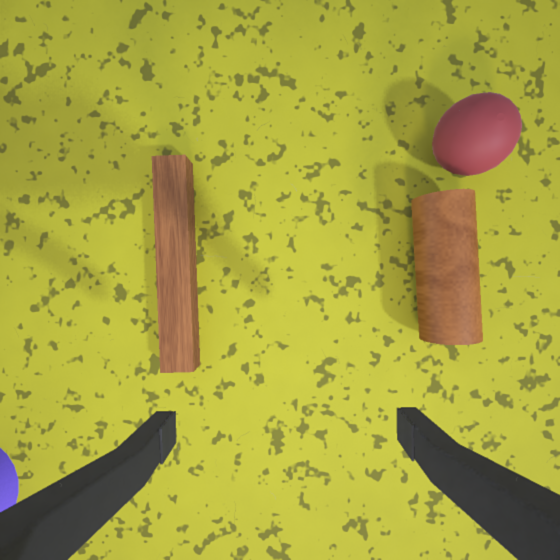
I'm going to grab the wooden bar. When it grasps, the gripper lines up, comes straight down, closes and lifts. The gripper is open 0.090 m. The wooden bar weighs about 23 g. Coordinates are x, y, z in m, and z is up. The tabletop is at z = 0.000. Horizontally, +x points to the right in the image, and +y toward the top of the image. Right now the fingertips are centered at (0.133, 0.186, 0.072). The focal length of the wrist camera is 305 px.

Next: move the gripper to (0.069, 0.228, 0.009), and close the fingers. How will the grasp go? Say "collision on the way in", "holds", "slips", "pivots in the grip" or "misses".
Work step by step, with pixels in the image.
Open fingertips: (106, 306) and (252, 304)
Their height above the table: 0.009 m
Way in: clear.
The fingers overlap it by 0.006 m from their tips.
Width at the pads: 0.019 m
Once gripped, the pads press on it head-on.
Weight: about 23 g
Center of mass: (177, 265), 0.025 m horizontally from the middle of where it's gripped
The pads can hold that.
Answer: holds

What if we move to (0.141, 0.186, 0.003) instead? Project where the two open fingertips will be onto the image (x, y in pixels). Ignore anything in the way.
(226, 372) and (368, 370)

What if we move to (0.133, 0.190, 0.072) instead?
(176, 416) and (396, 413)

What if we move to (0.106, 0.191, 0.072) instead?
(110, 415) and (330, 411)

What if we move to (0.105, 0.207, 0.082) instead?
(92, 382) and (331, 378)
